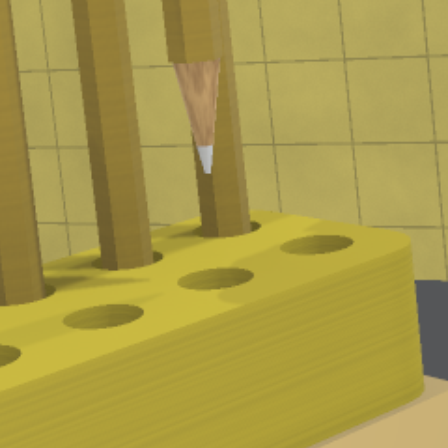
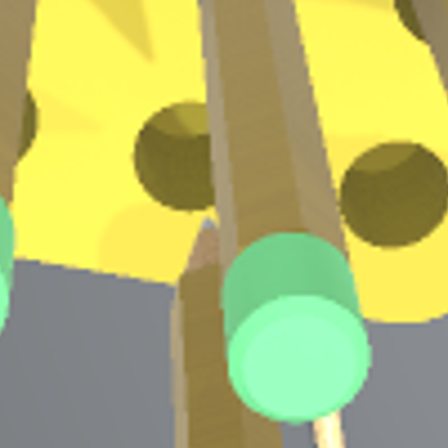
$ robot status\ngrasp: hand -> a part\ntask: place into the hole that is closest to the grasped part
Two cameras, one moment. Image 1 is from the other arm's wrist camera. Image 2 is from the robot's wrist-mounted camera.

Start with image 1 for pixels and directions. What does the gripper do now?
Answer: It's lined up and straight, so slide it straight in.
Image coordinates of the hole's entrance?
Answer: (215, 278)
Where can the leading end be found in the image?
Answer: (207, 173)
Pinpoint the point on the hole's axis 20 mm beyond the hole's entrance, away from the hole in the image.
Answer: (203, 167)
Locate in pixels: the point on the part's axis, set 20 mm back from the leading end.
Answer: (196, 60)
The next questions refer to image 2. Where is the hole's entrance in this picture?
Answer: (190, 157)
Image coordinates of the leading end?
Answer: (207, 220)
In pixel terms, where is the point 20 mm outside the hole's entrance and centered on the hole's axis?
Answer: (195, 228)
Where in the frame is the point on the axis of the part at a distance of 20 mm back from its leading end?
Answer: (215, 302)
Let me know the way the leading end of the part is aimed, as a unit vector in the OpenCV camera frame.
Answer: [-0.03, -0.60, 0.80]
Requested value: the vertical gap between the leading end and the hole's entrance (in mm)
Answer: 19 mm
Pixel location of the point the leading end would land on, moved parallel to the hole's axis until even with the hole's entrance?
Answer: (202, 155)
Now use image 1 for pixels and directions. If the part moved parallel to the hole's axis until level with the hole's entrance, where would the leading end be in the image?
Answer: (219, 276)
